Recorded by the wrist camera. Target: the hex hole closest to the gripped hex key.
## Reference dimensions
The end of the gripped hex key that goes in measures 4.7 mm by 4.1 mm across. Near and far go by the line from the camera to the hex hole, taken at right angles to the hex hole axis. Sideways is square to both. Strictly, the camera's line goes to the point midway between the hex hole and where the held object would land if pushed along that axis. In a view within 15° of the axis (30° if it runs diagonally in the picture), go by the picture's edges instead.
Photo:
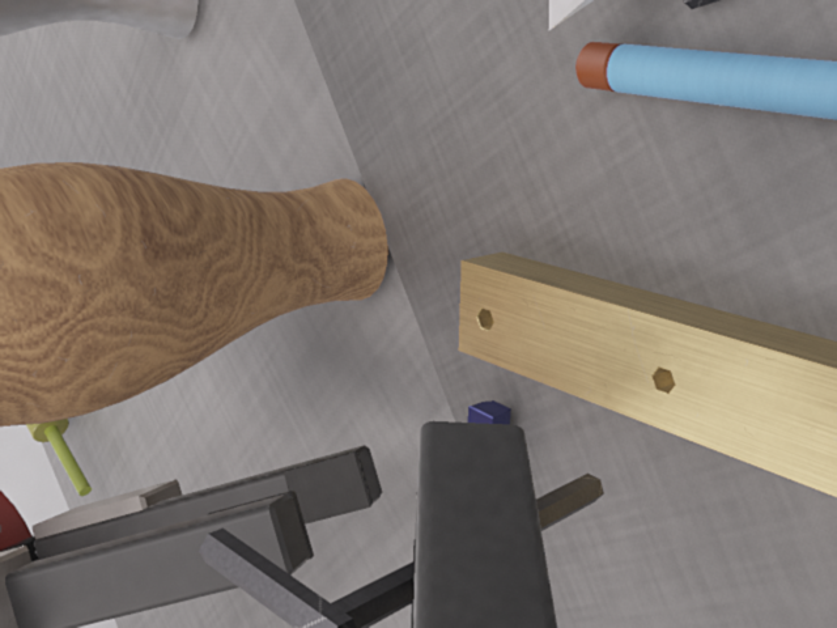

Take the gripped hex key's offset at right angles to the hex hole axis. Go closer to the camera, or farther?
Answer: Farther.
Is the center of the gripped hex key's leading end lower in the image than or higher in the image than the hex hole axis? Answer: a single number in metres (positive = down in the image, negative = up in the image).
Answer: 0.0118
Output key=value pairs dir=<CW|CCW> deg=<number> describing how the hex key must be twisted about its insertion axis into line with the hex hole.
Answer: dir=CCW deg=6.1
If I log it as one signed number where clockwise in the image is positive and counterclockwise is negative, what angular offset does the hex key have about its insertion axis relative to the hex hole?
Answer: 6.1°
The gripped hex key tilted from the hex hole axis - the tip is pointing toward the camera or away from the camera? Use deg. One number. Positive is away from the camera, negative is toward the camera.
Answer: 10.0
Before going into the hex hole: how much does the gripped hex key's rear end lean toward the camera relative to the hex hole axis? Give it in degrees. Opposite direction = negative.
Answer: 10.0
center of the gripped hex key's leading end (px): (592,487)
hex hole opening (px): (663,380)
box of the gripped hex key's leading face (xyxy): [580, 473, 604, 500]
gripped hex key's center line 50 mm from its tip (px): (378,600)
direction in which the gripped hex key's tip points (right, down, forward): [0.64, -0.15, 0.75]
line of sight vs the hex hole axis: 38.8 deg
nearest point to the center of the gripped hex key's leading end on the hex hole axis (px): (543,426)
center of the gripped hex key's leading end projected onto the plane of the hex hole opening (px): (709,432)
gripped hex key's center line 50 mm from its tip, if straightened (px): (335,606)
